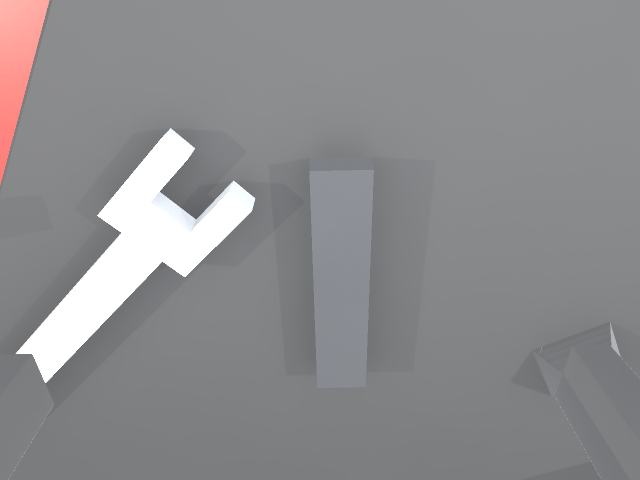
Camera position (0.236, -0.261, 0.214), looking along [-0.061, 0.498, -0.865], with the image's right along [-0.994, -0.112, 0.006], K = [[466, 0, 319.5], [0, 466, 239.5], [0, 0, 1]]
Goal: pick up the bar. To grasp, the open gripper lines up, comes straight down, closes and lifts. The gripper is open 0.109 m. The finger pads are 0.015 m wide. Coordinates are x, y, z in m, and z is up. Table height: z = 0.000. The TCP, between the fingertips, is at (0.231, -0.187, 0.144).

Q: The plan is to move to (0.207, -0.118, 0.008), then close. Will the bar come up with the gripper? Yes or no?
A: Yes

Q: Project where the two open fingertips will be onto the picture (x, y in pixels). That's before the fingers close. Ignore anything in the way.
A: (240, 281) and (442, 278)
